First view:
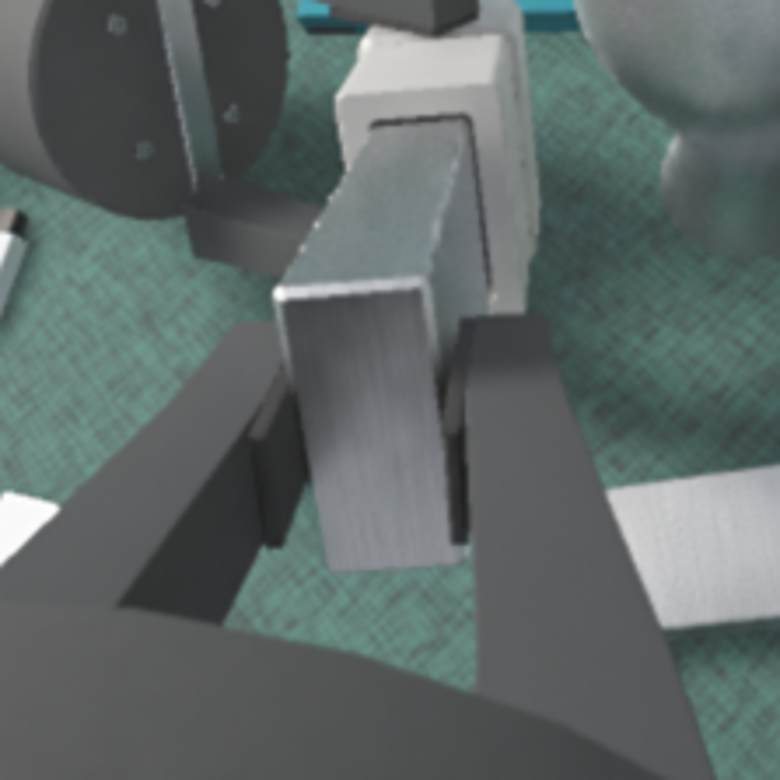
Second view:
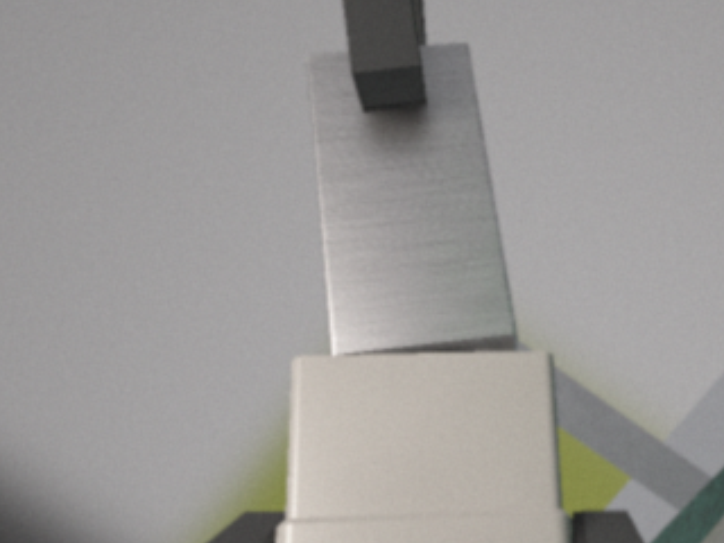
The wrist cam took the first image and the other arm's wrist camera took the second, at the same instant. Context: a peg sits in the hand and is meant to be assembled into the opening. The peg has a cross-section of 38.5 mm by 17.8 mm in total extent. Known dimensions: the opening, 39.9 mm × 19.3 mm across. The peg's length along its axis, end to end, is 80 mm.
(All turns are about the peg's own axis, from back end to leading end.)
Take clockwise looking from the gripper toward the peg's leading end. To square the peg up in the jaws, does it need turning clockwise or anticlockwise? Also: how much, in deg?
Clockwise, 3.1°

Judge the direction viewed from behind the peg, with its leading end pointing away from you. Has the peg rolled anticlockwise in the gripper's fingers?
Yes

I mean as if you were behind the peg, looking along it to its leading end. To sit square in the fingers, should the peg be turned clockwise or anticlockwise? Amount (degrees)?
Clockwise, 3.1°
